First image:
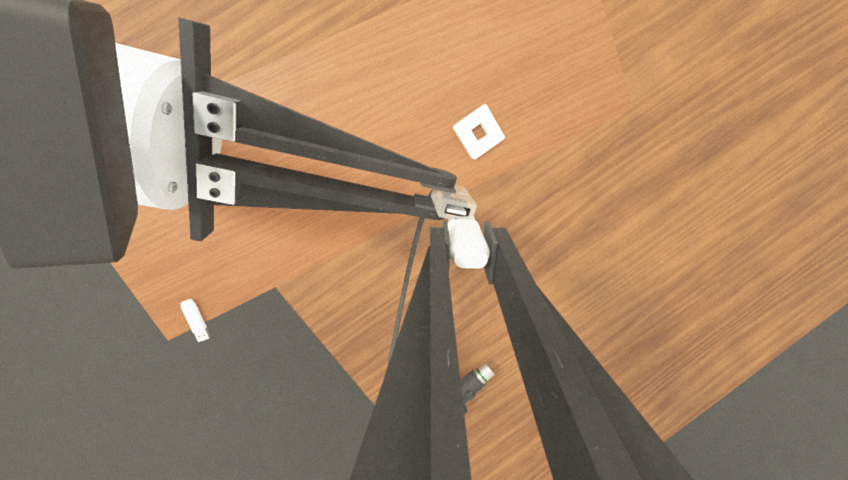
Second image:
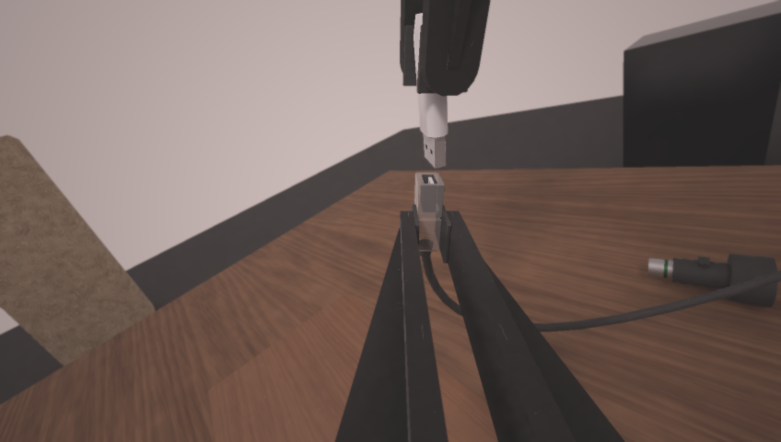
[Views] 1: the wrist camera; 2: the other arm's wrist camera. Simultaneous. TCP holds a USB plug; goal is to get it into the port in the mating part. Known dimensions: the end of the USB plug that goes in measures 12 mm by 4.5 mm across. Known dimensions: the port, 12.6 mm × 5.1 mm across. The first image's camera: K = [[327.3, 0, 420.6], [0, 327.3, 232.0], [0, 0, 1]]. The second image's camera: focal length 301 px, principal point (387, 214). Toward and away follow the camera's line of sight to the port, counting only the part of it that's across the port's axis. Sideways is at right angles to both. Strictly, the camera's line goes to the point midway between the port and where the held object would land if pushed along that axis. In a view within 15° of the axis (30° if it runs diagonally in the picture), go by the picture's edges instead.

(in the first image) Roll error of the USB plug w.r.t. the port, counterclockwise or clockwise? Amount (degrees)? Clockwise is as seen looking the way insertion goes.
14° counterclockwise
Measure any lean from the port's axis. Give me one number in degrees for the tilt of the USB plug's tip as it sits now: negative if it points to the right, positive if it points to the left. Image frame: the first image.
-3°
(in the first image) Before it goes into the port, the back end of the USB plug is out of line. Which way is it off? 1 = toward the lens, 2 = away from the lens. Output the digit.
1
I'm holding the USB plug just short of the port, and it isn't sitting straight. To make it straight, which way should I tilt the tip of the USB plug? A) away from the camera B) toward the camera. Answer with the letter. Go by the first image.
B
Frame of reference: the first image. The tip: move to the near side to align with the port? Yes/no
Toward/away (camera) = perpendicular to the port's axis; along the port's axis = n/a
yes
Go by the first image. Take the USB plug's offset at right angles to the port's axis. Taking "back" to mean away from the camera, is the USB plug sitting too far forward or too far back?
too far back
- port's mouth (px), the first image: (457, 210)
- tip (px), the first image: (461, 220)
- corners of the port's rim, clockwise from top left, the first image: (446, 203), (471, 208), (468, 217), (443, 213)
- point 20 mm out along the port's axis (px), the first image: (467, 228)
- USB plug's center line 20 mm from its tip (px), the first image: (464, 233)
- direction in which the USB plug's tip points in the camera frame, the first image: [0.05, -0.29, 0.95]
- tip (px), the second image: (435, 161)
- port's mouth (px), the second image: (429, 178)
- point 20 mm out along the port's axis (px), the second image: (432, 127)
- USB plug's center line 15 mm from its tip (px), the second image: (433, 124)
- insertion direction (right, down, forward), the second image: [0.00, 0.91, 0.41]
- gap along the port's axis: 6.9 mm
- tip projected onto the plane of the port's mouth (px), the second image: (434, 178)
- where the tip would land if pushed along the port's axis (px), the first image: (458, 214)
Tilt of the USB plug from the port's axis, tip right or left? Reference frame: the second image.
right
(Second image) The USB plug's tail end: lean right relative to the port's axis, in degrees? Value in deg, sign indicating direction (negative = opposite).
-6
